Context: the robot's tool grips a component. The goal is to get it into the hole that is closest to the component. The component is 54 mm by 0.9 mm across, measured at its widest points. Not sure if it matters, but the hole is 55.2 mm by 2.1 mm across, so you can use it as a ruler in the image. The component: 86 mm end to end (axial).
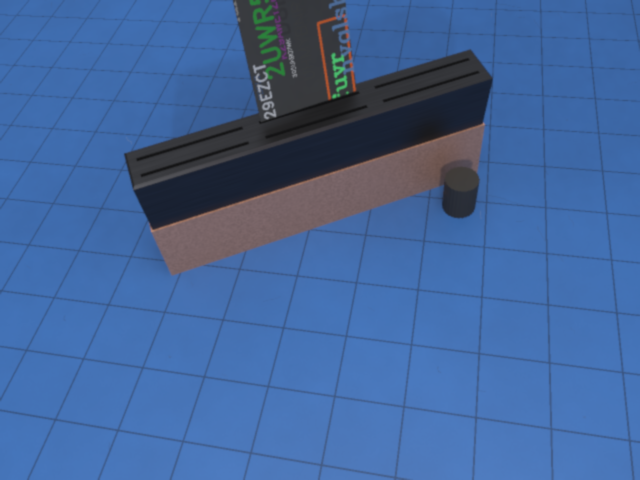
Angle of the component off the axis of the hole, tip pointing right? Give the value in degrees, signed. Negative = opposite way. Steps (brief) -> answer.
Tip at (309, 105)
50 mm back along its center line: (292, 8)
If it were straight, that would be at (302, 25)
The difference has a component of 8.3 px left
At about 2.18 px/mm, that's 8.3 / 2.18 = 3.8 mm
Its back end leans asin(3.8 / 50) = 4° that way, so its tip points right
Final answer: 4
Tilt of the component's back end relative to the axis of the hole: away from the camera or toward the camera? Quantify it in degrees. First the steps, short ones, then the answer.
If it were straight, the component would be seen about 45° from end-on
It's seen about 65° from end-on
Its back end leans 65 - 45 = 20° away from the camera, so its tip points toward the camera
Final answer: 20° away
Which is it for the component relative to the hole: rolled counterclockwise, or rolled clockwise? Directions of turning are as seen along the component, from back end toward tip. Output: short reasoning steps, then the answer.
Across its tip, its midline runs from (263, 121) to (354, 91)
Matched to the hole, that would run from (262, 119) to (355, 92)
So it's rolled about 5° counterclockwise
Final answer: Counterclockwise
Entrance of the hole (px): (309, 107)
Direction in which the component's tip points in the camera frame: [0.15, 0.79, 0.59]
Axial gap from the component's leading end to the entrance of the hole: 1.6 mm
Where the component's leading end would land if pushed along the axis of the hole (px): (309, 108)
